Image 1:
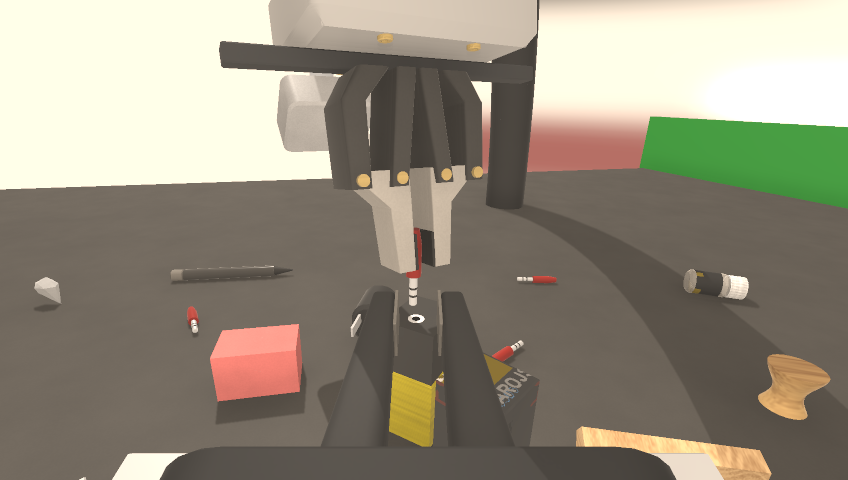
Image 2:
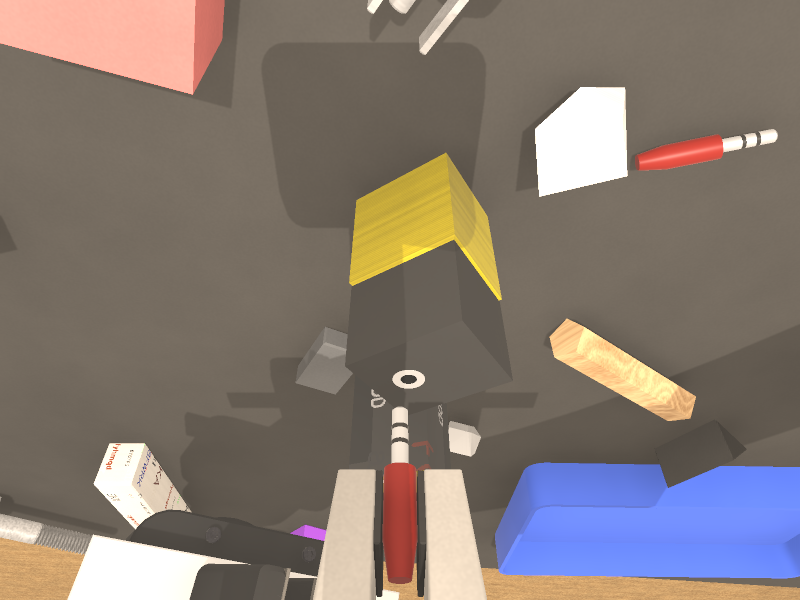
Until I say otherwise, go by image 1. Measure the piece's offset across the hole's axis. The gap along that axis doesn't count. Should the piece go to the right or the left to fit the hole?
It should go to the right.

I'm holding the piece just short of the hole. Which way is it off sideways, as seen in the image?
Left.

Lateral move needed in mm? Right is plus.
2 mm

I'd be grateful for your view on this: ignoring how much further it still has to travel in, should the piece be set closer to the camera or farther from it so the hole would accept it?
farther
